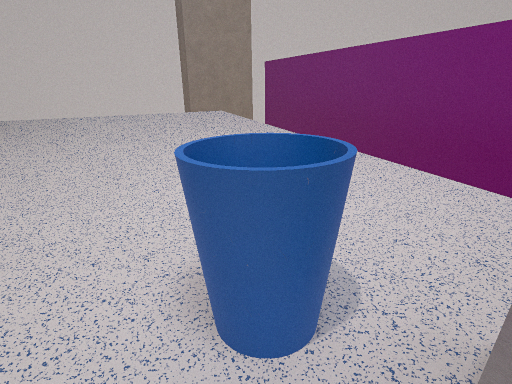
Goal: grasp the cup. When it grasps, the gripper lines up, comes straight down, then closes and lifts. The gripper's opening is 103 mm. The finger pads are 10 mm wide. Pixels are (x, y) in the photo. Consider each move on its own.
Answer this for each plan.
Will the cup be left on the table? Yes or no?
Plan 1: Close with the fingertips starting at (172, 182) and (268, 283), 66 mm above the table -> Yes
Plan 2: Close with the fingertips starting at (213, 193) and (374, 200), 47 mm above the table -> Yes
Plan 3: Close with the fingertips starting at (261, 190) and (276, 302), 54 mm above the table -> No
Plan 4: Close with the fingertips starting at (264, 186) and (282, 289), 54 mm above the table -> No
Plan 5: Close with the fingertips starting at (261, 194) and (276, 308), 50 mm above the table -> No
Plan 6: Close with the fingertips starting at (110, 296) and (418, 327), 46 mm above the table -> Yes
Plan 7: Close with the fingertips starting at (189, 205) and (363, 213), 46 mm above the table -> Yes
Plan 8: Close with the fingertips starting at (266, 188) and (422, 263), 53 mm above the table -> Yes
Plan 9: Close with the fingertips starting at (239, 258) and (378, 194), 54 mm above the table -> Yes
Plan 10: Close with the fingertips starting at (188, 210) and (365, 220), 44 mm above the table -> Yes
